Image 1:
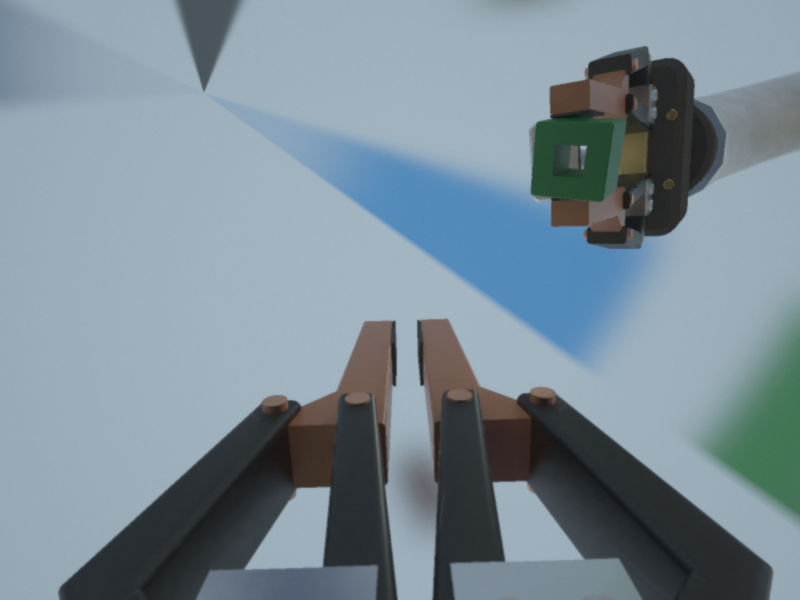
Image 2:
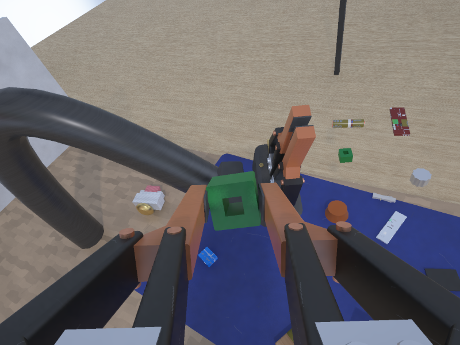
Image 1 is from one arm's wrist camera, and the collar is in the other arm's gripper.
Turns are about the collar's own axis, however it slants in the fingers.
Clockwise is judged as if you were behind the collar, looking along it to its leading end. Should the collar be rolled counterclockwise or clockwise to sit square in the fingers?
clockwise
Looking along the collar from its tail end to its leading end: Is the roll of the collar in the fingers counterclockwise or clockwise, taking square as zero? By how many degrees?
counterclockwise, 8°
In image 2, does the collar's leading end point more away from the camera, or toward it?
away
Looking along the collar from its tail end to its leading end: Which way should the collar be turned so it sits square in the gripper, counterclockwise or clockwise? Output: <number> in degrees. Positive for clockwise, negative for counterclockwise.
+8
